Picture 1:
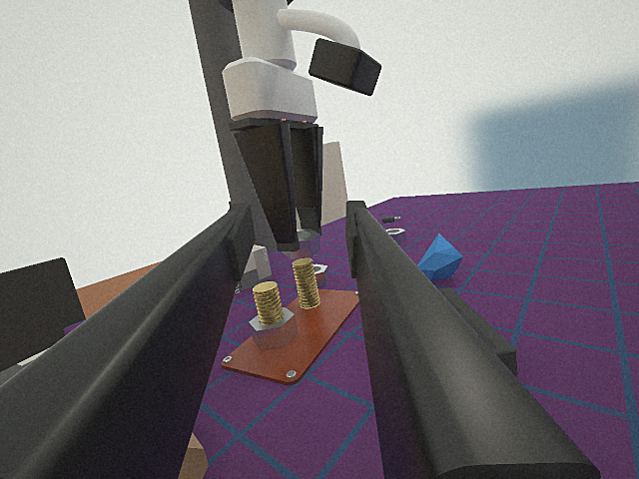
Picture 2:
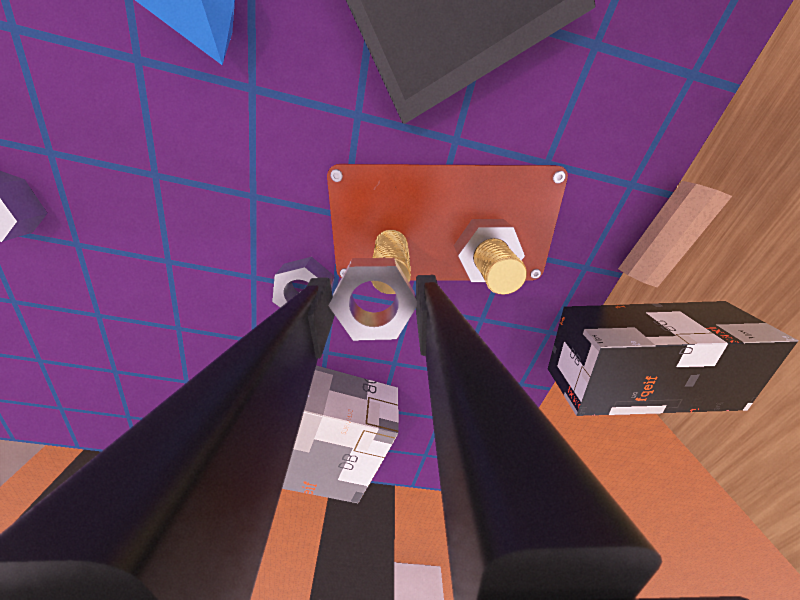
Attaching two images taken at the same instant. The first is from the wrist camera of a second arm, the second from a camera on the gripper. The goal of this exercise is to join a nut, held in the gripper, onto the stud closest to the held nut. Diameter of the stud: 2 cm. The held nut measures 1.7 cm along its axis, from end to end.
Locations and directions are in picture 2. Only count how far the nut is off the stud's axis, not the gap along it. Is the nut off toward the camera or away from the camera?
away from the camera
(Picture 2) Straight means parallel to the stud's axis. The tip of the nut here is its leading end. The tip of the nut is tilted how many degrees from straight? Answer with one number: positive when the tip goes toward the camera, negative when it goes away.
-10°
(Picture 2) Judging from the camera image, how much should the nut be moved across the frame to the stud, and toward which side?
7.0 mm toward the right
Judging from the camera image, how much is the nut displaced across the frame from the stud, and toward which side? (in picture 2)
7.0 mm toward the left
